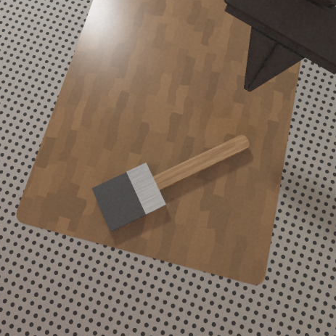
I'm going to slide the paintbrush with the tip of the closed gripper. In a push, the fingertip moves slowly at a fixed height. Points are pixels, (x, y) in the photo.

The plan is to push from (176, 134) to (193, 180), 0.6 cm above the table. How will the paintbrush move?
It slides, and turns clockwise by about 20° (seen from above).
